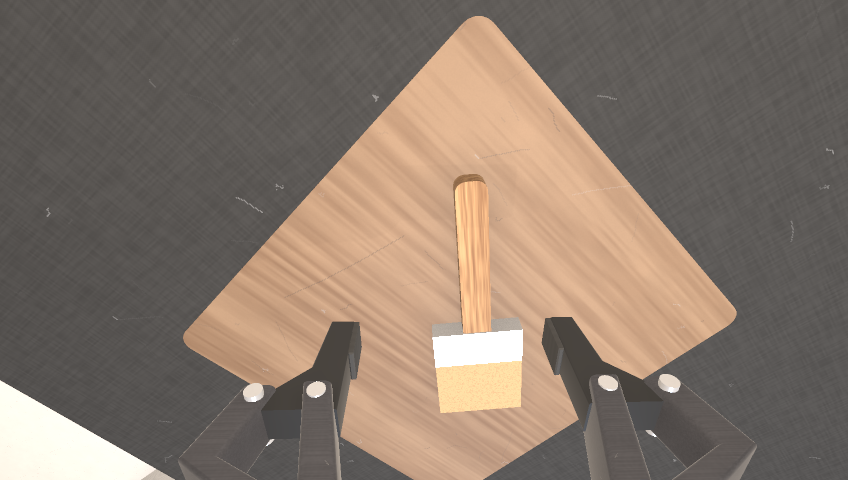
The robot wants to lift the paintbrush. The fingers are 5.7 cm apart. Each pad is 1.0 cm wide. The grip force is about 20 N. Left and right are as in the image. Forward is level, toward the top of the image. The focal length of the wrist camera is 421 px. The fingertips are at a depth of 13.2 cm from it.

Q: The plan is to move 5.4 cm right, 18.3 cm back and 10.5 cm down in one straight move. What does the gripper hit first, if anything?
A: Nothing

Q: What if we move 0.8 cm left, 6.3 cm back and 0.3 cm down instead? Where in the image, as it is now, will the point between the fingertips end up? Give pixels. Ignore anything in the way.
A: [425, 456]

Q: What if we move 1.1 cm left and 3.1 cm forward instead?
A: [414, 243]

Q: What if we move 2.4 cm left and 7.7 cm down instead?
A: [387, 227]

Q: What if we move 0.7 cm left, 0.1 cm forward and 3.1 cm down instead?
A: [427, 276]

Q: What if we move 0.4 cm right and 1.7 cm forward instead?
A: [467, 285]

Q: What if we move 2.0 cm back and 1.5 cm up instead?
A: [454, 418]

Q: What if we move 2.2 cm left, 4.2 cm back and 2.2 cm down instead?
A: [390, 380]

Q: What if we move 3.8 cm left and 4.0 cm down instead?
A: [349, 268]
